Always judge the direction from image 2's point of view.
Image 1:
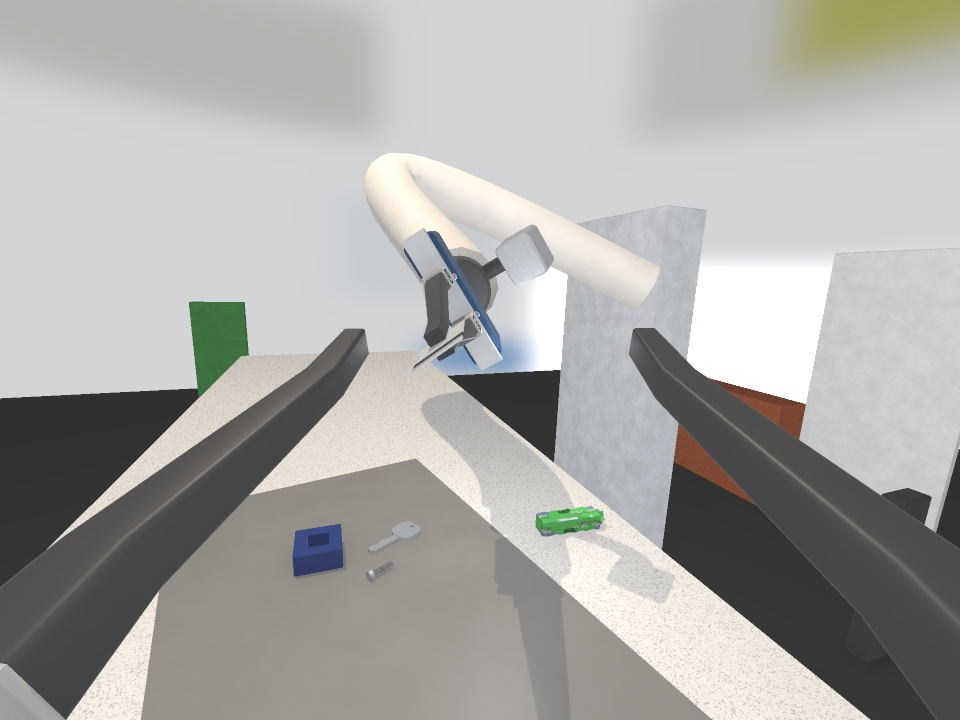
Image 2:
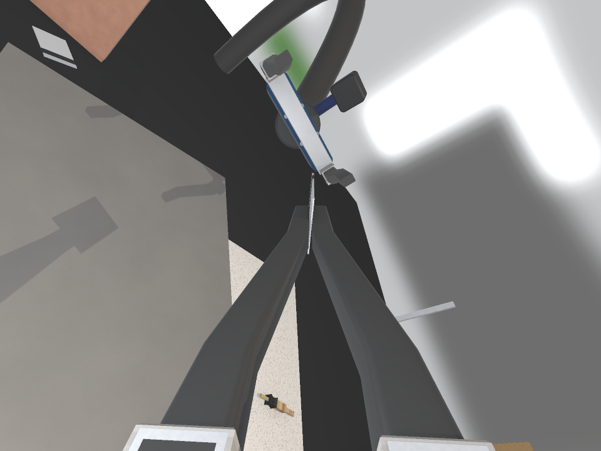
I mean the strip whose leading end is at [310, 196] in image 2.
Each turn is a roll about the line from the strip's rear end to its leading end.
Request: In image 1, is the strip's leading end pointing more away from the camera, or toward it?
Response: Toward

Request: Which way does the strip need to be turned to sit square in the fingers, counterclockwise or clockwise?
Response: Counterclockwise
